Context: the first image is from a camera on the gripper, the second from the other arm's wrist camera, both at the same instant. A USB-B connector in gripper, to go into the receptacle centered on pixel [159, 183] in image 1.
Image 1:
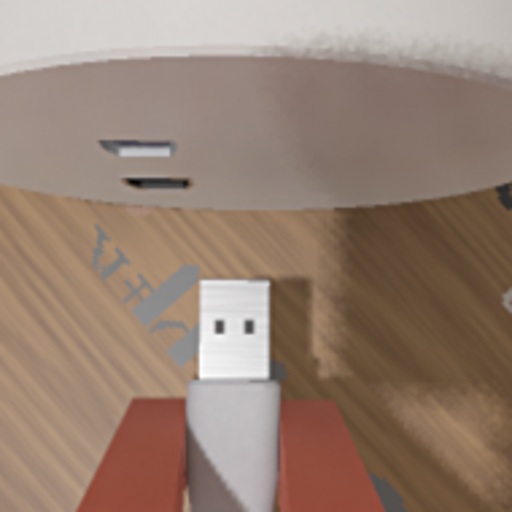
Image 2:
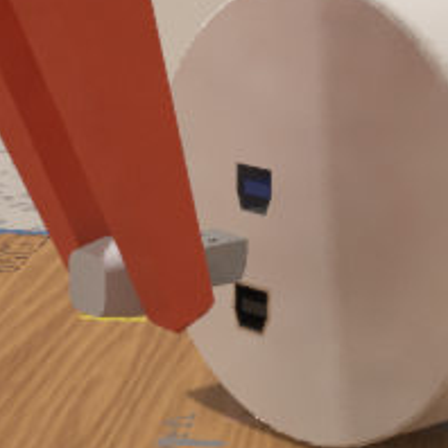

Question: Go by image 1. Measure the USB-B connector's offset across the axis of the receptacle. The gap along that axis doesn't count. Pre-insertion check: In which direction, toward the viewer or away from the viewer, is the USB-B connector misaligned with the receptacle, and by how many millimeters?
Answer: Toward the viewer, 15 mm
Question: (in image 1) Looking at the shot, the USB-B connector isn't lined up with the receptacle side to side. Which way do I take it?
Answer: Left
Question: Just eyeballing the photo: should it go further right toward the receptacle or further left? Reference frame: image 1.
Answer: It should go further left.
